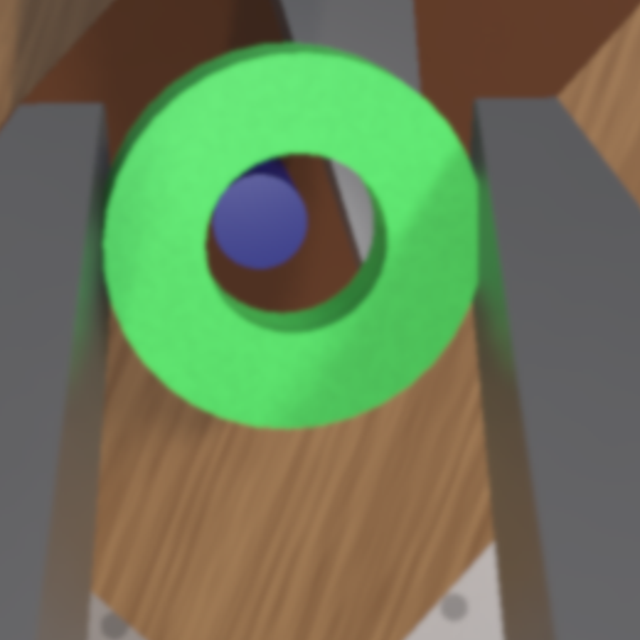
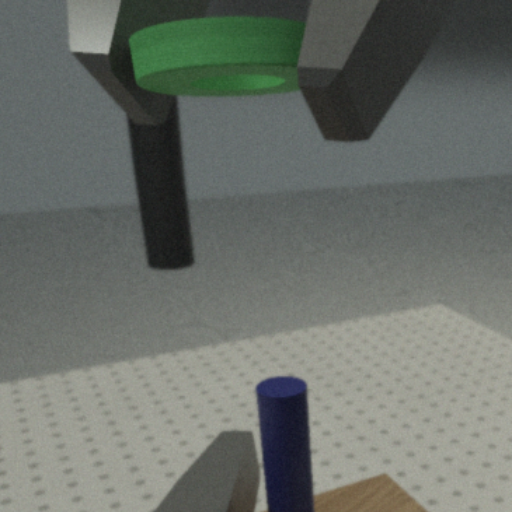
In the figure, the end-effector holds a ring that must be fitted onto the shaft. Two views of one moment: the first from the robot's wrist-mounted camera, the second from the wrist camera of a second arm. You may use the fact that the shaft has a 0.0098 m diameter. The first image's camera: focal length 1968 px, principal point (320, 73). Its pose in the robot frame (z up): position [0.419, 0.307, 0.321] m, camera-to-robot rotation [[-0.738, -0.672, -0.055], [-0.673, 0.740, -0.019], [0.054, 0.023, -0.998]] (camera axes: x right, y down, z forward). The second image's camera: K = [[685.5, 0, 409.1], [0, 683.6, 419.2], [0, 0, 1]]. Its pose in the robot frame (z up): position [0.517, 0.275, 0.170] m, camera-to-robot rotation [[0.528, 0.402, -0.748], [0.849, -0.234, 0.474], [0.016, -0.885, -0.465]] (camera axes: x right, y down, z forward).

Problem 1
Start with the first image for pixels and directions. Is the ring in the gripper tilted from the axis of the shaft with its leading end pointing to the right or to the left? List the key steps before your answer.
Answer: Leading end at (285, 226)
10 mm back along its center line: (306, 257)
If it were straight, that would be at (290, 240)
The difference has a component of 16.2 px to the right
At about 13.62 px/mm, that's 16.2 / 13.62 = 1.2 mm
Its tail end leans asin(1.2 / 10) = 7° that way, so its leading end points to the left
So: Left

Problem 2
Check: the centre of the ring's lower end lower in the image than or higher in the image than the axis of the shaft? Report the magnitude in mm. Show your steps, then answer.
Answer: Leading end at (285, 226), shaft at (260, 221)
Gap along the axis ≈ 52.8 mm
Pushed straight on, it lands at (267, 176)
Its miss has a component of 45.5 px toward the top of the picture
Scale that way ≈ 9.49 px/mm
Offset = 45.5 / 9.49 = 4.8 mm
So: 4.8 mm higher

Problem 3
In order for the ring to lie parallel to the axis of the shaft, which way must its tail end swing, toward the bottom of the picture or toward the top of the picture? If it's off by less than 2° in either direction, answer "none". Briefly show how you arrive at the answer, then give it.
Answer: Leading end at (285, 226)
10 mm back along its center line: (306, 257)
If it were straight, that would be at (290, 240)
The difference has a component of 17.9 px toward the bottom of the picture
At about 13.6 px/mm, that's 17.9 / 13.6 = 1.3 mm
Its tail end leans asin(1.3 / 10) = 7° that way, so its leading end points toward the top of the picture
So: Up

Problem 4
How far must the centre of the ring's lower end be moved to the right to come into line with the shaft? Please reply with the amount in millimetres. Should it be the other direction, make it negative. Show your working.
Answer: Leading end at (285, 226), shaft at (260, 221)
Gap along the axis ≈ 52.8 mm
Pushed straight on, it lands at (267, 176)
Its miss has a component of 7.3 px to the right
Scale that way ≈ 9.51 px/mm
Offset = 7.3 / 9.51 = 0.8 mm
So: -0.8
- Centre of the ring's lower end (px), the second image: (238, 82)
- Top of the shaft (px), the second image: (281, 386)
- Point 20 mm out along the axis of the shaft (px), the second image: (273, 285)
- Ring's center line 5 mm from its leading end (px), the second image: (233, 46)
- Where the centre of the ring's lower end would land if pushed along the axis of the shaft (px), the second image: (266, 396)

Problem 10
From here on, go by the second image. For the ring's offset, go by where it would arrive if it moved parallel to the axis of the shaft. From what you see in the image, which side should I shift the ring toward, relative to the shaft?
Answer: The right

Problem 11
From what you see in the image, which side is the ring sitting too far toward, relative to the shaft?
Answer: The left

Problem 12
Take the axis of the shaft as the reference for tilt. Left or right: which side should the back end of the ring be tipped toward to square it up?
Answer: Right

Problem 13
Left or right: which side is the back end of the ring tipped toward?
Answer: Left
